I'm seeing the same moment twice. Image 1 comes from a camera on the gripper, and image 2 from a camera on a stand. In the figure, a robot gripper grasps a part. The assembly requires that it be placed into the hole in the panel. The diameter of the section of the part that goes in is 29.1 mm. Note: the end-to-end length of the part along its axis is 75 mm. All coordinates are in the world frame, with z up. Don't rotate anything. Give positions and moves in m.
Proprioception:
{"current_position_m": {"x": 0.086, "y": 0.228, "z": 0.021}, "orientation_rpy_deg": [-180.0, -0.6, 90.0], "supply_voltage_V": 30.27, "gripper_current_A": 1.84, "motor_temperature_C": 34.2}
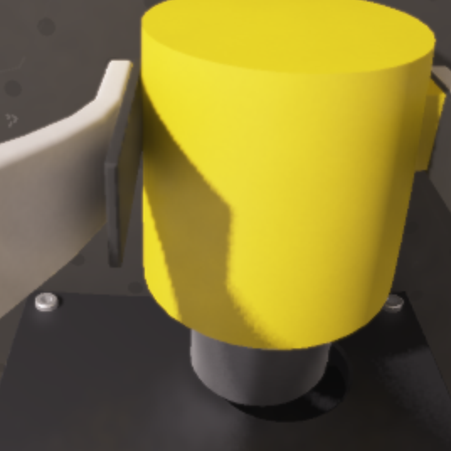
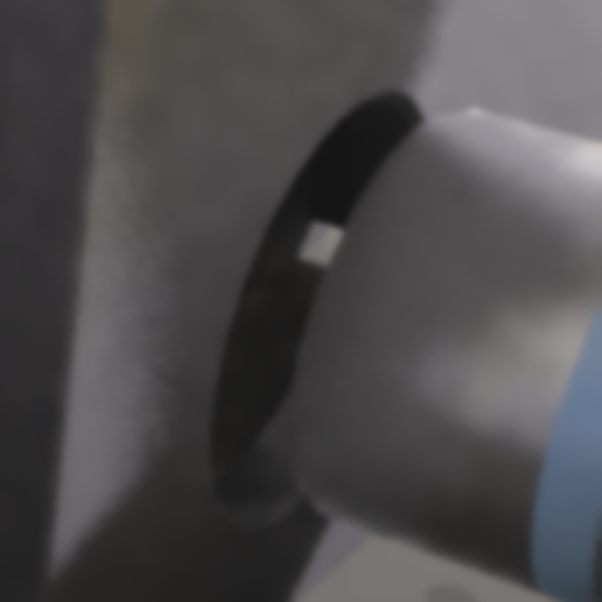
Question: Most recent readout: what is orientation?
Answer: [-180.0, -0.6, 90.0]
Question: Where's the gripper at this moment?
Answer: {"x": 0.086, "y": 0.228, "z": 0.021}
